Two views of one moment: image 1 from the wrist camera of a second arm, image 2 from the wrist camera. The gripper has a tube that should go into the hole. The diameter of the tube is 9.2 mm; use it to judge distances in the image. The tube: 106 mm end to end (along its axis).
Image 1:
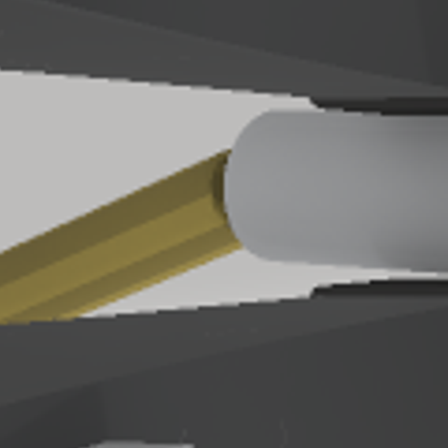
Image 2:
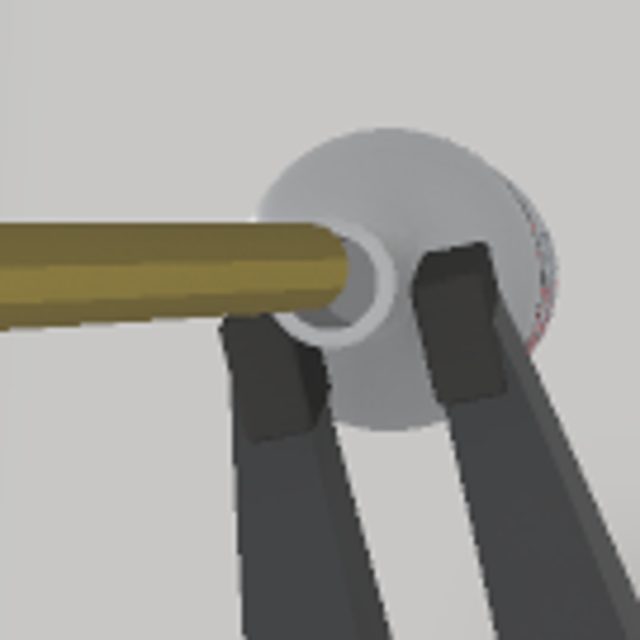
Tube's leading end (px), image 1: (246, 194)
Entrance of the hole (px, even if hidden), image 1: (277, 185)
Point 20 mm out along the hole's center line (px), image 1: (116, 177)
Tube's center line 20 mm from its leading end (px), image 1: (106, 255)
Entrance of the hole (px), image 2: (329, 282)
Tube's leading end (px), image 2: (309, 266)
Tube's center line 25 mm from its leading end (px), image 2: (185, 270)
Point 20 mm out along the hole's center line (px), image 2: (303, 283)
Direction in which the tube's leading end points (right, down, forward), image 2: [0.50, 0.00, 0.87]
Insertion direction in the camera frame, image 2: [0.17, 0.01, 0.99]
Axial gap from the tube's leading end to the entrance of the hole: 5 mm
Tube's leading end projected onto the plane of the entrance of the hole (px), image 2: (316, 267)
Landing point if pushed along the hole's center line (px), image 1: (291, 196)
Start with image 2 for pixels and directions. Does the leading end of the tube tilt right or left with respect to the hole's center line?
Right
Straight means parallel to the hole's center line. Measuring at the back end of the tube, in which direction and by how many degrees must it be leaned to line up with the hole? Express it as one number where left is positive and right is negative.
-20°
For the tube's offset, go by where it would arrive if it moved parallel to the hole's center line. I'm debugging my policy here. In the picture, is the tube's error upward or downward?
Upward
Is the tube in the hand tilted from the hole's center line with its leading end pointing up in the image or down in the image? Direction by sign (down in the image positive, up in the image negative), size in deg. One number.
-1
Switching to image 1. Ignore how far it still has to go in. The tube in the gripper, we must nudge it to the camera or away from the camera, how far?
To the camera, 2 mm.
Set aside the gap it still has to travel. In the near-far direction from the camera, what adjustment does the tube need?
Move it nearer the camera.
